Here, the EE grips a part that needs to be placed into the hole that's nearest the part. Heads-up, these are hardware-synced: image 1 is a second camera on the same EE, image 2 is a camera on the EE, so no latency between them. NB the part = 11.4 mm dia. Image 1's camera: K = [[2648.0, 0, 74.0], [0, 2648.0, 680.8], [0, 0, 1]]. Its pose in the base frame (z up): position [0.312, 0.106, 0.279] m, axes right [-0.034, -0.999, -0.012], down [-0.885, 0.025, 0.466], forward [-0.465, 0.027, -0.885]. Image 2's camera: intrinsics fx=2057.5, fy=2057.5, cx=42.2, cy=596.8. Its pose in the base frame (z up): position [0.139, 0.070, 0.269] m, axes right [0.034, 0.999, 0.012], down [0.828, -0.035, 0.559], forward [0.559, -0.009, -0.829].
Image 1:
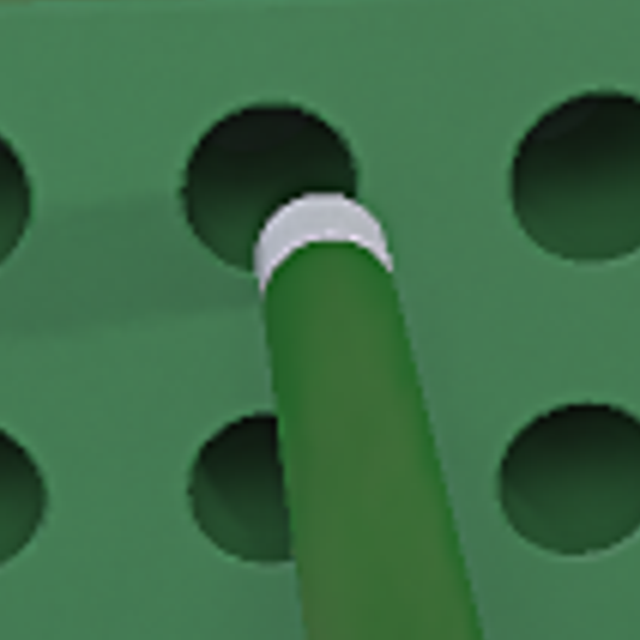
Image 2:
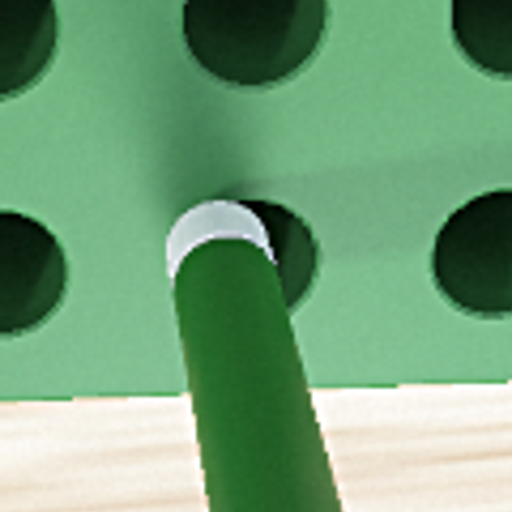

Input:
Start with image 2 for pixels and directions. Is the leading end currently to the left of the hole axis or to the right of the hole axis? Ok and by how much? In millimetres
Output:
left, 3.3 mm

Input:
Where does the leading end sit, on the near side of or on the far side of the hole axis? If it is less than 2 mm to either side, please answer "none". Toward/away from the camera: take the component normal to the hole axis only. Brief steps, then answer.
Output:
Image 2: leading end at (216, 246), hole at (249, 264)
Image 1: leading end at (320, 252), hole at (269, 192)
Let g be the gap along the axis, d the offset away from image 2's camera, and s the offset to the right in image 2
s ≈ -3.3 mm
In image 2 it looks -2.9 mm out along the axis: 0.43 g + 0.9 d + 0.01 s = -2.9
In image 1 it looks 6.0 mm out along the axis: 0.3 g - 0.95 d + 0.04 s = 6.0
Solving: g = 4.1 mm, d = -5.2 mm
Answer: near side

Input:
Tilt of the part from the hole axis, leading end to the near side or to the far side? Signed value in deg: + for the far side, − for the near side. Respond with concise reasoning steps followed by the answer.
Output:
Leading end at (216, 246)
50 mm back along its center line: (261, 450)
If it were straight, that would be at (260, 471)
The difference has a component of 20.4 px to the near side
At about 9.29 px/mm, that's 20.4 / 9.29 = 2.2 mm
Its tail end leans asin(2.2 / 50) = 3° that way, so its leading end points to the far side
Answer: 3
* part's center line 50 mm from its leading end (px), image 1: (368, 507)
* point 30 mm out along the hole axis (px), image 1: (289, 307)
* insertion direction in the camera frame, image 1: [0.01, -0.47, 0.88]
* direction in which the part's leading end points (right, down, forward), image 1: [0.01, -0.51, 0.86]
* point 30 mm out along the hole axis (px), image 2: (277, 387)
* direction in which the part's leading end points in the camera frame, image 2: [-0.01, -0.52, 0.85]
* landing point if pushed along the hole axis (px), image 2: (213, 231)
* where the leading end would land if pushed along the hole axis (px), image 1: (317, 237)

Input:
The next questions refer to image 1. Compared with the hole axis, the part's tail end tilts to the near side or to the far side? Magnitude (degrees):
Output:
far side, 3°

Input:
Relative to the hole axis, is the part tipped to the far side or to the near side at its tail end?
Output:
far side
